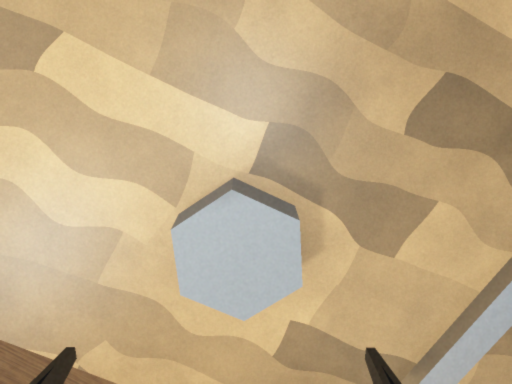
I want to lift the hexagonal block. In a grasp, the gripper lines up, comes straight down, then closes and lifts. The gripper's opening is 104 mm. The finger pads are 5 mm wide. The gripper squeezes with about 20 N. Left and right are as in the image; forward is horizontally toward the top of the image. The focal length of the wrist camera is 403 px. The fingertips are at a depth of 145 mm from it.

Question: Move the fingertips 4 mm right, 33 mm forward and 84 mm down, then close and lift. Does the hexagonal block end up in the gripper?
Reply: No

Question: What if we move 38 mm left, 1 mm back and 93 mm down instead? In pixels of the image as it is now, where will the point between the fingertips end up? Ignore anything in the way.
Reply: (167, 245)

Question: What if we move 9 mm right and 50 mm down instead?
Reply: (246, 281)

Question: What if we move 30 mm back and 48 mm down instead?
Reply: (229, 337)

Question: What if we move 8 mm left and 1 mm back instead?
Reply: (198, 356)

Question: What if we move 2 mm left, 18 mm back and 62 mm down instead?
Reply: (227, 299)

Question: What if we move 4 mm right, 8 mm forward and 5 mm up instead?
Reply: (231, 343)

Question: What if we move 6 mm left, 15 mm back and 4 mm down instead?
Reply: (207, 380)

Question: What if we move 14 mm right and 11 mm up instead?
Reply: (260, 375)
